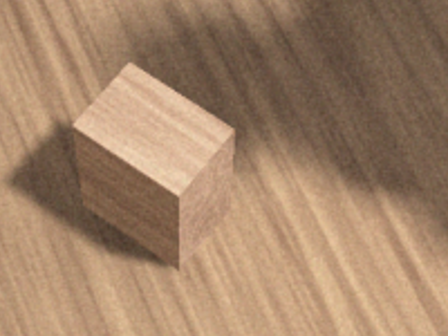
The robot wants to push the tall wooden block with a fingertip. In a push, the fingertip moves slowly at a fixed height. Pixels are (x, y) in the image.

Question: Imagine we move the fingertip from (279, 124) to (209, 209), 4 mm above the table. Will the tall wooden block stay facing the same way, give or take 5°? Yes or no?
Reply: No

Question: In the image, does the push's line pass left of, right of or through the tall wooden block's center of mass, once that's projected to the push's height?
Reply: Right of it
